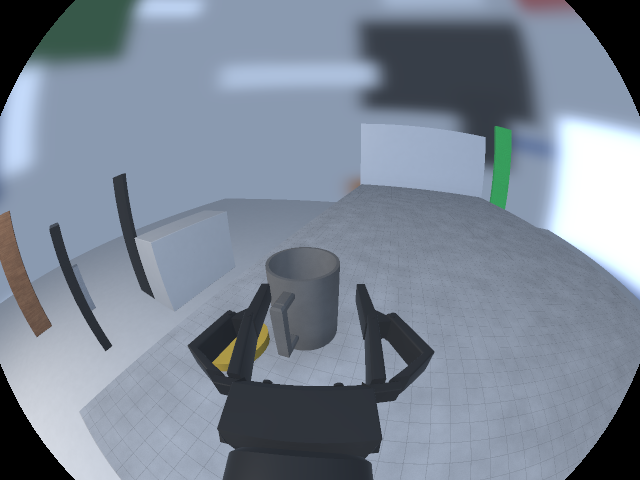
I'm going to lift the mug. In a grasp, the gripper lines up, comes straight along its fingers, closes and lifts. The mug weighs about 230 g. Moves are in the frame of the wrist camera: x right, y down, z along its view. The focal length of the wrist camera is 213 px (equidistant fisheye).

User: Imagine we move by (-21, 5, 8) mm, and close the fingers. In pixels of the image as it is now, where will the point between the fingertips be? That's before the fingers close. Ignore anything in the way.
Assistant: (290, 295)

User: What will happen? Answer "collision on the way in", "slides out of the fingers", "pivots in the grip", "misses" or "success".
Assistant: success

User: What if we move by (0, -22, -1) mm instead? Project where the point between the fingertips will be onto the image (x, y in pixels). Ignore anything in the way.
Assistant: (312, 268)

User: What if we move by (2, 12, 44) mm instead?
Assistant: (315, 293)

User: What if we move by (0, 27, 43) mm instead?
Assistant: (314, 306)

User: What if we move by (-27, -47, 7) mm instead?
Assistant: (283, 239)

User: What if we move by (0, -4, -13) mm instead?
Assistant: (312, 291)

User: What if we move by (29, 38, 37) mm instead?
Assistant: (340, 317)

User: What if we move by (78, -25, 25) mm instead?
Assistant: (389, 261)

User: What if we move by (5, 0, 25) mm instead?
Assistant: (318, 287)
